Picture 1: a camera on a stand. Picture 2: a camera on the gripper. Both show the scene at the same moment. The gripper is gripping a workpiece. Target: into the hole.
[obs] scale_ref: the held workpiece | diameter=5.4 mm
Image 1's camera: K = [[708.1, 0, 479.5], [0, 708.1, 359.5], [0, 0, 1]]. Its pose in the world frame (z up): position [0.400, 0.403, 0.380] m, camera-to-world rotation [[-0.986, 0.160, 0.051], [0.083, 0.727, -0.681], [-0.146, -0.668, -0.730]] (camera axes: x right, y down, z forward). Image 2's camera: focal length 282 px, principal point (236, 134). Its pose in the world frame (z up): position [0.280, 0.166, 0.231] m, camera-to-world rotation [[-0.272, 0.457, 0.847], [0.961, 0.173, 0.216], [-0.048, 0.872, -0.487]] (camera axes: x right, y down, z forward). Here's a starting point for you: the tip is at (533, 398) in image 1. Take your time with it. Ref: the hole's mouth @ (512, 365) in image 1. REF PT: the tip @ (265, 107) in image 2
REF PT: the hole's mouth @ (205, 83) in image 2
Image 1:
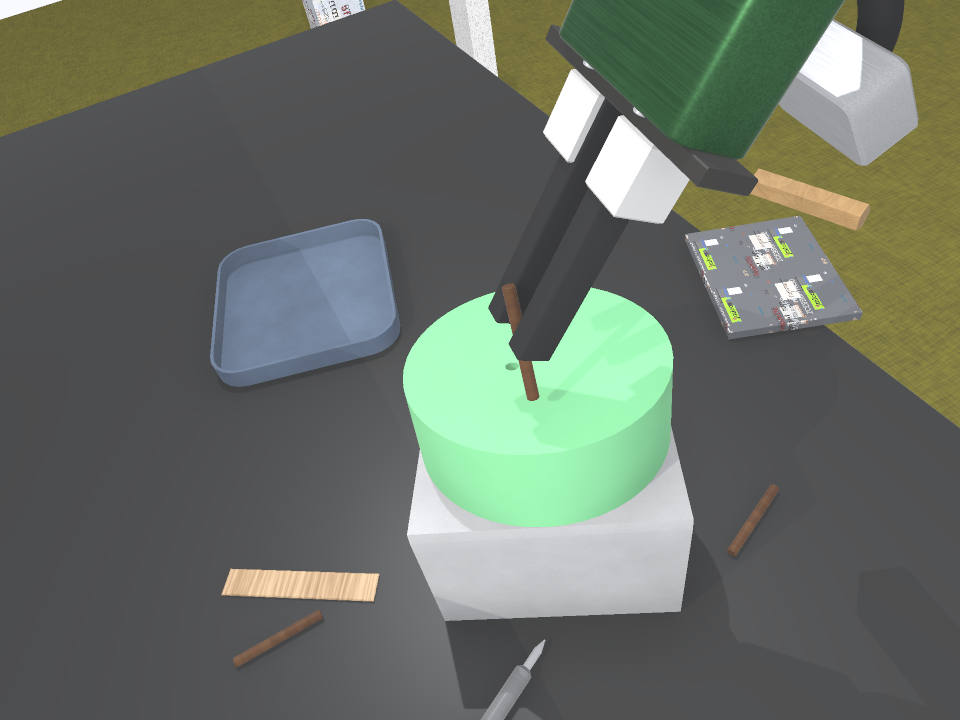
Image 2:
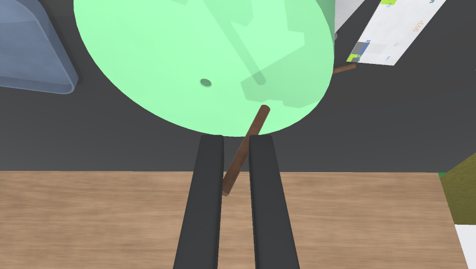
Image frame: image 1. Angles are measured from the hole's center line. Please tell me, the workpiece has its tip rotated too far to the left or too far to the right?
Too far to the right.
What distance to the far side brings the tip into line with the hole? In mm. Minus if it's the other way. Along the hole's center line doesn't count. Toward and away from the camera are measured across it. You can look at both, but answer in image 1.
34.0
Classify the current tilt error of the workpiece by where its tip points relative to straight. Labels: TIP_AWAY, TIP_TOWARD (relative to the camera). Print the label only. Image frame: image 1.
TIP_TOWARD
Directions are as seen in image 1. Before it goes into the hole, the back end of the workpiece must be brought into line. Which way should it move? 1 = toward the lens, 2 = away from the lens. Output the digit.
1
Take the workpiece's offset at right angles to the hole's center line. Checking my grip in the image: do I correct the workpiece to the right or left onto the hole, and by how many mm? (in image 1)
Left, 7.4 mm
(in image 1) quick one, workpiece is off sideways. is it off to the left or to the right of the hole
to the right
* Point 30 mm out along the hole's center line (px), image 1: (504, 313)
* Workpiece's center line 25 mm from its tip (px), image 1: (521, 346)
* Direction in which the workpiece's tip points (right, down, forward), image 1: [0.22, 0.88, 0.42]
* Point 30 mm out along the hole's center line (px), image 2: (189, 127)
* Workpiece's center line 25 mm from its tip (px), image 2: (246, 145)
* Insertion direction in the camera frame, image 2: [0.20, -0.83, 0.53]
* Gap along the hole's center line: 7.9 mm
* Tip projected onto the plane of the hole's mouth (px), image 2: (267, 96)
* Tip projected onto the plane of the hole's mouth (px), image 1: (535, 411)
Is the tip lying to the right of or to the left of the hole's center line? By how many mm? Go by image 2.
Right, 34.7 mm
